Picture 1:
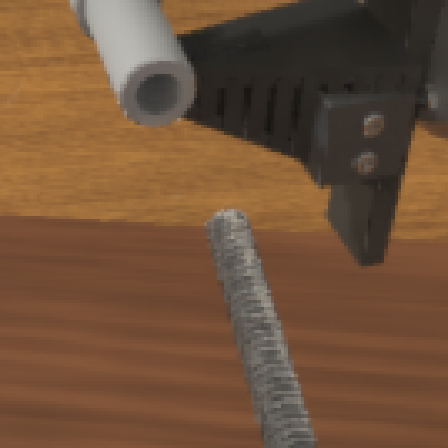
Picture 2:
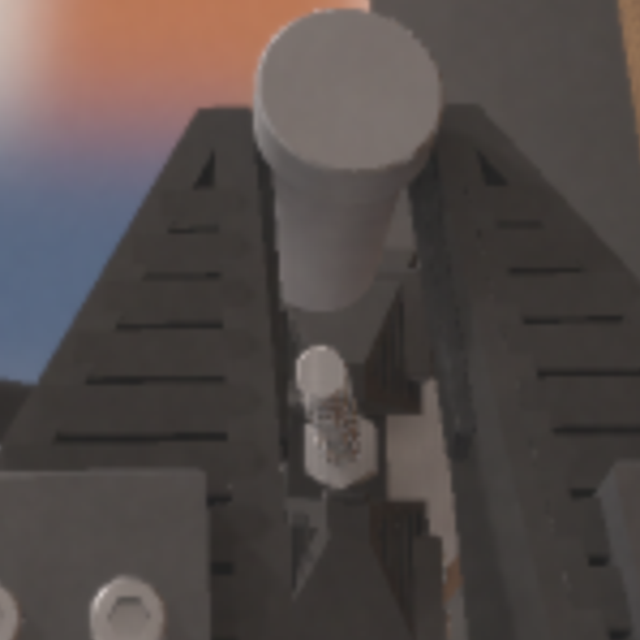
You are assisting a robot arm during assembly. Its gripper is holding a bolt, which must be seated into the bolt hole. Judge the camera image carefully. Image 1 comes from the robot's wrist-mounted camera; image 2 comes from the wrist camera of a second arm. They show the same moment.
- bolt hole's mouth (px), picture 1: (158, 94)
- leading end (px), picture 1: (226, 223)
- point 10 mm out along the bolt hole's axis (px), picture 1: (175, 132)
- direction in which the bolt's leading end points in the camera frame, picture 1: [-0.20, -0.77, 0.61]
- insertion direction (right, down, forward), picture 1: [-0.26, -0.65, 0.71]
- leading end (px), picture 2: (321, 372)
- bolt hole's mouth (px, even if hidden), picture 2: (317, 253)
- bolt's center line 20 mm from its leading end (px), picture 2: (332, 415)
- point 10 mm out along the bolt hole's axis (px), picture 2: (309, 292)
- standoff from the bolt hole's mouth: 2.77 cm
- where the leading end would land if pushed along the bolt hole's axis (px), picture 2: (344, 275)
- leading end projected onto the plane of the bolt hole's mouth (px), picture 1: (172, 106)

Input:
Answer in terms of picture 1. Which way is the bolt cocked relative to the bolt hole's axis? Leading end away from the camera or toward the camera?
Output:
toward

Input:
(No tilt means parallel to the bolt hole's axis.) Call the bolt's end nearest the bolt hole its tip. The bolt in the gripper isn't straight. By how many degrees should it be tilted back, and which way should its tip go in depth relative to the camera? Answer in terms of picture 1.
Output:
7°, tip away from the camera

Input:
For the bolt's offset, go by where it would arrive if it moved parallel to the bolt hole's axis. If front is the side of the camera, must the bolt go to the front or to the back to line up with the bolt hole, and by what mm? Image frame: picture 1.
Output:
To the front, 3.1 mm.

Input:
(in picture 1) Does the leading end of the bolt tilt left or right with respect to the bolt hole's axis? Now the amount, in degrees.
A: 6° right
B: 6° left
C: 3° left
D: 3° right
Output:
A

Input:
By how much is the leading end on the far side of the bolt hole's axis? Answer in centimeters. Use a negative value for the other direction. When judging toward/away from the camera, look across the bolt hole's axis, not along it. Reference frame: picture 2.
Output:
-0.15

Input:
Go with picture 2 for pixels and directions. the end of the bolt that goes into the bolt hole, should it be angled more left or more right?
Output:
right

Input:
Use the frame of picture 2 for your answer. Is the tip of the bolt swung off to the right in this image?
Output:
No.
